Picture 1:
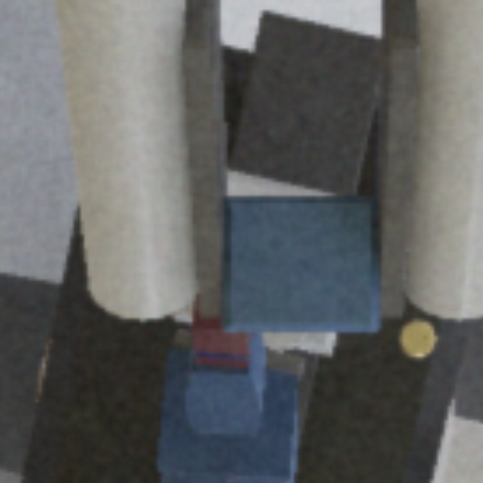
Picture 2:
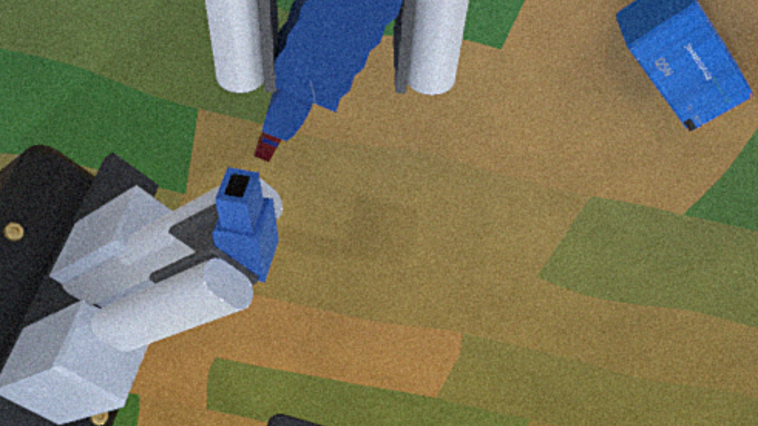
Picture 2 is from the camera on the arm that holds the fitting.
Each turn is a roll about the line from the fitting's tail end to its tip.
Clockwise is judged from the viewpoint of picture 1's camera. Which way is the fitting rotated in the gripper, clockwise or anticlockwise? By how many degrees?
Anticlockwise, 10°
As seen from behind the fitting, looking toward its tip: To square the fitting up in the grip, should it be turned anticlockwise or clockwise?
Anticlockwise
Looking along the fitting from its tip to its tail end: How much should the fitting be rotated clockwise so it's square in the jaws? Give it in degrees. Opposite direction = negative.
10
